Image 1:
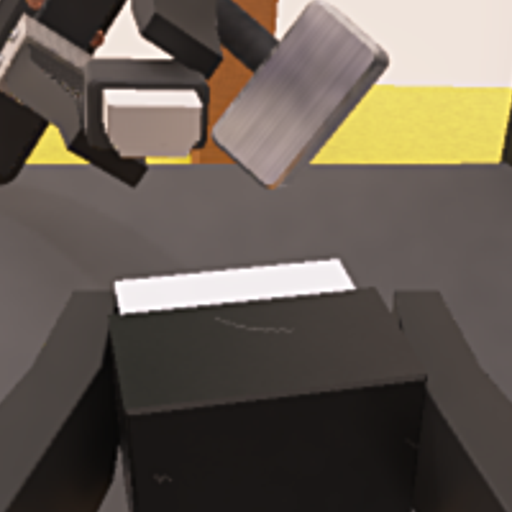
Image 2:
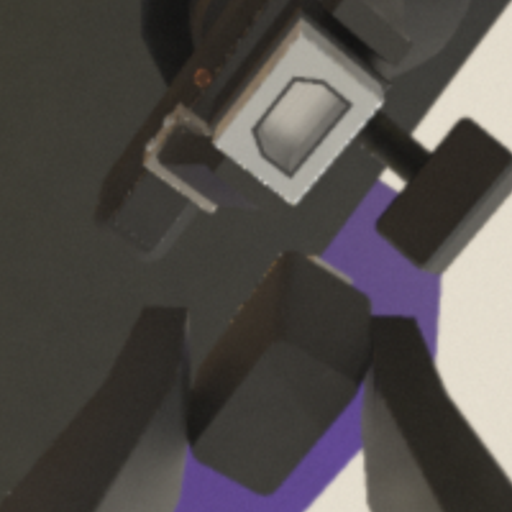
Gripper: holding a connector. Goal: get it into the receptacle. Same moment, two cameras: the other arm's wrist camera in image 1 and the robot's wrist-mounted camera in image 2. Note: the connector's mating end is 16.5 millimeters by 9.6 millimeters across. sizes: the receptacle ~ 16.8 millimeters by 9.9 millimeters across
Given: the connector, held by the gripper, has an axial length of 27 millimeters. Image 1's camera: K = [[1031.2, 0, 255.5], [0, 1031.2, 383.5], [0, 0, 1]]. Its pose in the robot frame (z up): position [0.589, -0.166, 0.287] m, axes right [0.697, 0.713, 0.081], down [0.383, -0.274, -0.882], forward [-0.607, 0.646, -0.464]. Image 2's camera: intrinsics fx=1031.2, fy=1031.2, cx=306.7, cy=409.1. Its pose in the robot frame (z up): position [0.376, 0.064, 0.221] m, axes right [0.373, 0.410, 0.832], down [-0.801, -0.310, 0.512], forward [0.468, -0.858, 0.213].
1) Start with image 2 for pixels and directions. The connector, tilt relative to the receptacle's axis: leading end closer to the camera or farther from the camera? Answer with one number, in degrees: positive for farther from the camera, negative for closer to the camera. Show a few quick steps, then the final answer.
If it were straight, the connector would be seen about 29° from end-on
It's seen about 28° from end-on
Its back end leans 29 - 28 = 1° closer to the camera, so its leading end points farther from the camera
Final answer: +1
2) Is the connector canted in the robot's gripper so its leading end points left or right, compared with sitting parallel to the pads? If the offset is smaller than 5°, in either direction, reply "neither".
neither
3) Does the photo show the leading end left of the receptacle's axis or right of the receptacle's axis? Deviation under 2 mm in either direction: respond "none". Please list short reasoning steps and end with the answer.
Leading end at (286, 306), receptacle at (297, 123)
Gap along the axis ≈ 69.7 mm
Pushed straight in, it lands at (296, 125)
Its miss has a component of 0.6 px left
Scale that way ≈ 5.37 px/mm
Offset = 0.6 / 5.37 = 0.1 mm
Final answer: none
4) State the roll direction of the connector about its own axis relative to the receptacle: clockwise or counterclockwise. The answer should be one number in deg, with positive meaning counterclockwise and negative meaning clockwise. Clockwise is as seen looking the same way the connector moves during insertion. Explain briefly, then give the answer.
Across its leading end, its midline runs from (255, 287) to (316, 325)
Matched to the receptacle, that would run from (257, 284) to (314, 327)
So it's rolled about 5° counterclockwise
Final answer: +5
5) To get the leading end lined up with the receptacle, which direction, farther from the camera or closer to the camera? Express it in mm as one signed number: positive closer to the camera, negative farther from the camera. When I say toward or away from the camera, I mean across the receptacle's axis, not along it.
+0.5
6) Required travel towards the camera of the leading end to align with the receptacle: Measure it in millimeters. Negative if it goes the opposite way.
+0.5
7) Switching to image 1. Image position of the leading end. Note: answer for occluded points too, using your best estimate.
(154, 131)
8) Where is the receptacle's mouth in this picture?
(229, 339)
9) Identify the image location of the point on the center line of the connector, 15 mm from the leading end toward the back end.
(145, 105)
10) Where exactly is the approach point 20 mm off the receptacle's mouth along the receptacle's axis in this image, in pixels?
(202, 263)
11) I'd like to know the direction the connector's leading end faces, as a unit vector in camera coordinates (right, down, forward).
[0.20, 0.53, -0.82]
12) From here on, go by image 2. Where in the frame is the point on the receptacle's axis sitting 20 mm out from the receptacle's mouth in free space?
(294, 162)
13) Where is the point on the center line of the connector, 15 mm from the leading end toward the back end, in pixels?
(279, 365)
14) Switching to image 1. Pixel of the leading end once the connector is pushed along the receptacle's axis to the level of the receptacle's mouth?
(225, 338)
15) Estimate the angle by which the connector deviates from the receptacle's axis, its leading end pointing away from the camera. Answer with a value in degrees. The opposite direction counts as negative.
-2
